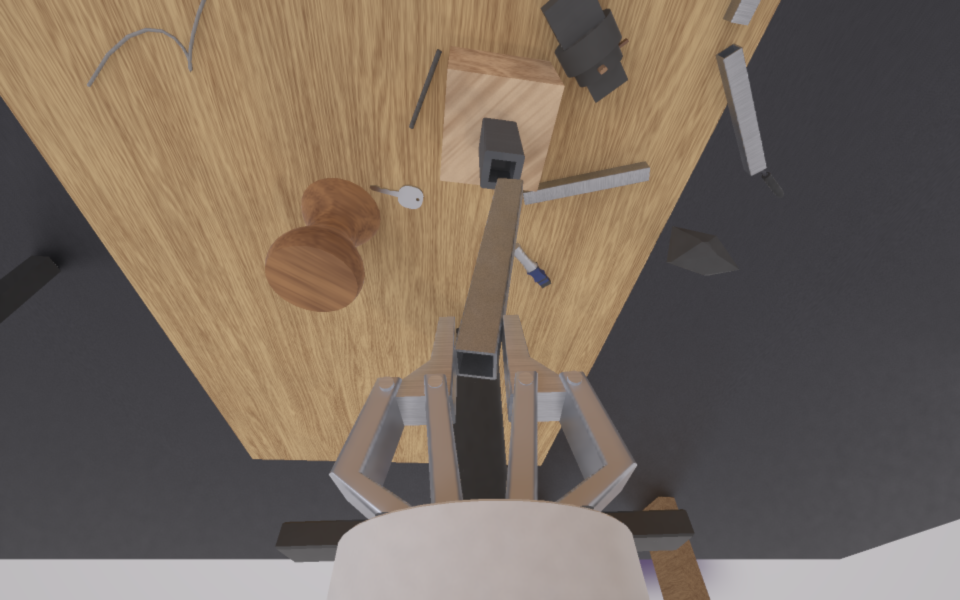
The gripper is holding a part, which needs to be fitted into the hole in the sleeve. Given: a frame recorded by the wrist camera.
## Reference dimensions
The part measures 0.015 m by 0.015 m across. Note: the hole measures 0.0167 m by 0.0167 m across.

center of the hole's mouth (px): [502, 172]
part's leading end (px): [509, 191]
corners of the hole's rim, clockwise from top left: [491, 158], [516, 161], [511, 184], [488, 181]
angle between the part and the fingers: 10°
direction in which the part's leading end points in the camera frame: [0.15, -0.68, 0.72]
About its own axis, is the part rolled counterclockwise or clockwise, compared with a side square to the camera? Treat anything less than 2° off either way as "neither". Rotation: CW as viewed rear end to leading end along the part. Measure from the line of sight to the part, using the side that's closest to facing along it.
counterclockwise
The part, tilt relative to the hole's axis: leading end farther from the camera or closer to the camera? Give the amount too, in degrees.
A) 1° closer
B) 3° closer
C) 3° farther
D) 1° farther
C
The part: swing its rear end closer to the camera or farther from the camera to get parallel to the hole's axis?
farther
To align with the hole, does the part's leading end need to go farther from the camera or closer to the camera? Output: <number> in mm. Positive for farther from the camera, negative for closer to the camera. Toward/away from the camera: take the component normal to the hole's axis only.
9.1
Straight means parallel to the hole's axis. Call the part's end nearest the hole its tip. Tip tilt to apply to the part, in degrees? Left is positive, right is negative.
+10°
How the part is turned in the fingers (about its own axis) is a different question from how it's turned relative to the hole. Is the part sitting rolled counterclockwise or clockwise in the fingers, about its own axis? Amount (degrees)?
0°
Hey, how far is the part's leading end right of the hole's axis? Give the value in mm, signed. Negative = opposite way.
3.2
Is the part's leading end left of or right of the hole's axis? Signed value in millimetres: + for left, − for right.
-3.2
